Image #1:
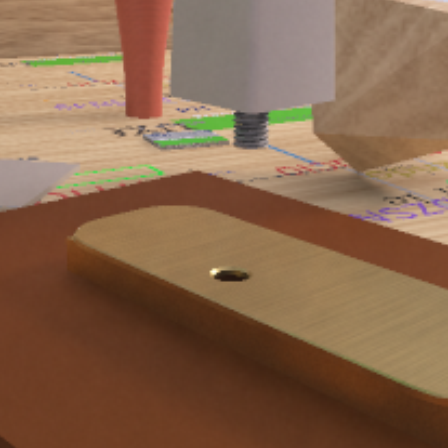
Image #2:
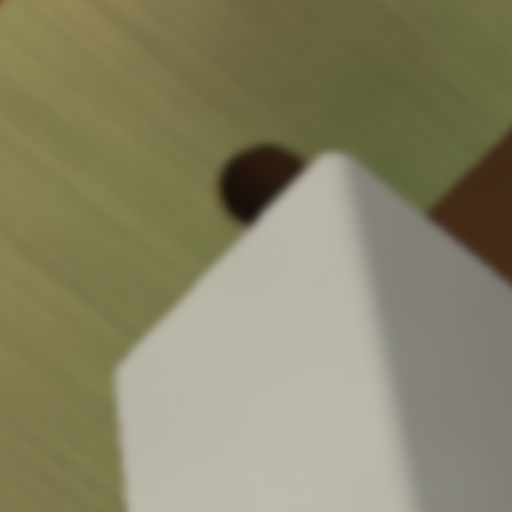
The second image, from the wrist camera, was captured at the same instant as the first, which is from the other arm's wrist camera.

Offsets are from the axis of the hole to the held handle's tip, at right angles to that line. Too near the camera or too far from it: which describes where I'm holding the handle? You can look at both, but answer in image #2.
Too near the camera.
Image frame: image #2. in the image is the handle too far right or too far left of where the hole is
too far right
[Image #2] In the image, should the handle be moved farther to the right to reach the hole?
No
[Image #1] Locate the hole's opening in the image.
[231, 274]
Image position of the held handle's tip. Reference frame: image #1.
[250, 145]
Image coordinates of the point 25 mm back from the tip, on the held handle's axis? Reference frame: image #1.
[253, 30]
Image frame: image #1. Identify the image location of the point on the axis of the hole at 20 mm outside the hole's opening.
[232, 189]
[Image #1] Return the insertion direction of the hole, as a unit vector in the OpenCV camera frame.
[-0.02, 0.98, 0.21]
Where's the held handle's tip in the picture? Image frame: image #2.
[332, 301]
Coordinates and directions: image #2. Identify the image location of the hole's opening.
[265, 191]
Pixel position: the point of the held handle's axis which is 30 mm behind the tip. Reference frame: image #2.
[368, 493]
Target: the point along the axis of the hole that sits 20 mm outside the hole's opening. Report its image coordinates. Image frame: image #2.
[279, 287]
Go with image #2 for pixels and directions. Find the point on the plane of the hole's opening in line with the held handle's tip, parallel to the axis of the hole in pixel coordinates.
[304, 151]
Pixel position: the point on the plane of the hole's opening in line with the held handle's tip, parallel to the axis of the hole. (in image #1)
[247, 280]
